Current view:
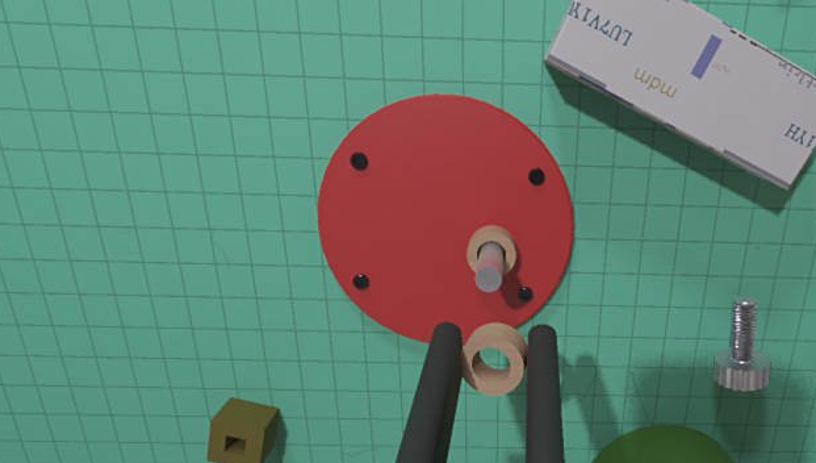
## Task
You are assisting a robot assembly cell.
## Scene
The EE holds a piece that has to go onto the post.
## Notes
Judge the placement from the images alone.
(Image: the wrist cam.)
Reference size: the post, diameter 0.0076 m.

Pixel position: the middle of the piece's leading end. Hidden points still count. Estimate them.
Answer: (497, 351)
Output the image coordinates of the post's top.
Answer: (488, 279)
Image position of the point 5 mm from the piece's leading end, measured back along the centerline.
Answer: (493, 360)
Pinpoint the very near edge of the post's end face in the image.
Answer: (489, 266)
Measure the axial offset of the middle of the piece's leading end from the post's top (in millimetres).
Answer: 27.4 mm
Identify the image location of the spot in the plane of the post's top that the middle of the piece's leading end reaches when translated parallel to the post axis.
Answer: (500, 310)
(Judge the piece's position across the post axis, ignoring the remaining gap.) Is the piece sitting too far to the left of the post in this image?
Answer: No
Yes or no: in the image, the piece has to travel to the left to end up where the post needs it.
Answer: Yes
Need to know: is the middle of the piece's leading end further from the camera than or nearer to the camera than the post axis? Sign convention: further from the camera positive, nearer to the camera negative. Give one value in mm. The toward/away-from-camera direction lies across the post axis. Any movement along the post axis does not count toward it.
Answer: 9.3
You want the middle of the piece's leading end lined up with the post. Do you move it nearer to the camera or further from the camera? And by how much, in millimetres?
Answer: nearer, 9.3 mm
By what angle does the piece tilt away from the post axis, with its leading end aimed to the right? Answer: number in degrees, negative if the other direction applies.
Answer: 10.4
